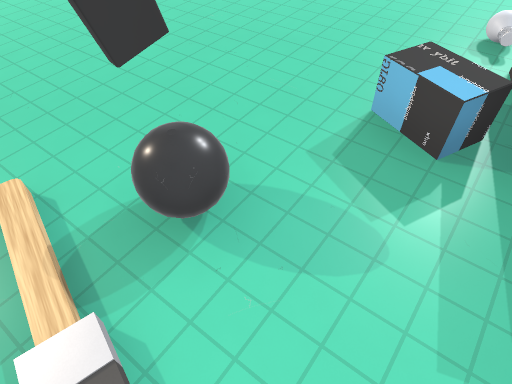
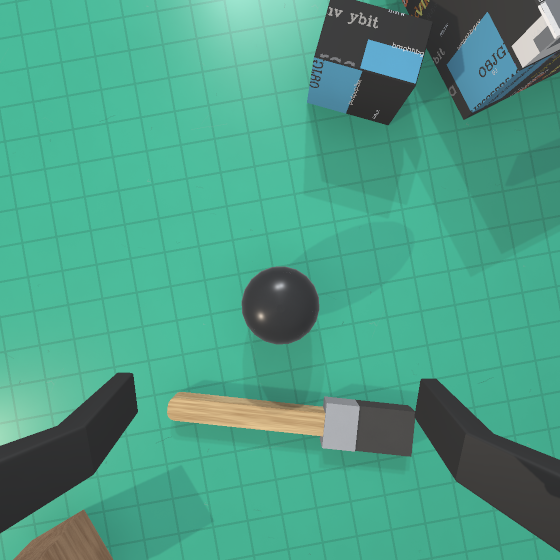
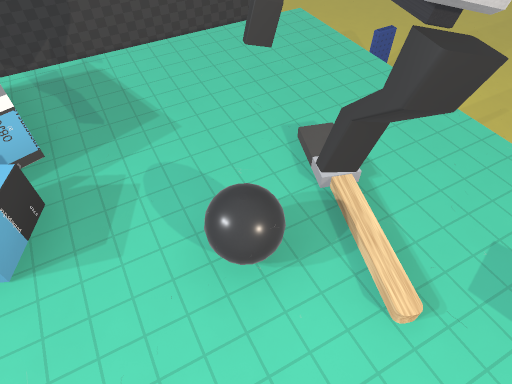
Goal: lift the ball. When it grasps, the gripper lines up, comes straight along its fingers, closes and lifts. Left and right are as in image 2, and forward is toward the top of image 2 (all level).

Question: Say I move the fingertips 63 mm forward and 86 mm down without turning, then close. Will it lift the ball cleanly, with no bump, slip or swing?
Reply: No

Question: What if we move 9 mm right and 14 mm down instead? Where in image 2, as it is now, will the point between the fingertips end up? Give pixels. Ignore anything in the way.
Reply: (299, 382)

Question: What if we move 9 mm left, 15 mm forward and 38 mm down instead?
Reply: (259, 336)

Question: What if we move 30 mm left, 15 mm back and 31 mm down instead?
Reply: (215, 401)

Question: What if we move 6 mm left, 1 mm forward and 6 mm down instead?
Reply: (260, 388)

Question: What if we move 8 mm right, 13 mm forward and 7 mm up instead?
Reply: (300, 367)

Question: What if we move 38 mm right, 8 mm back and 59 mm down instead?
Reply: (343, 368)
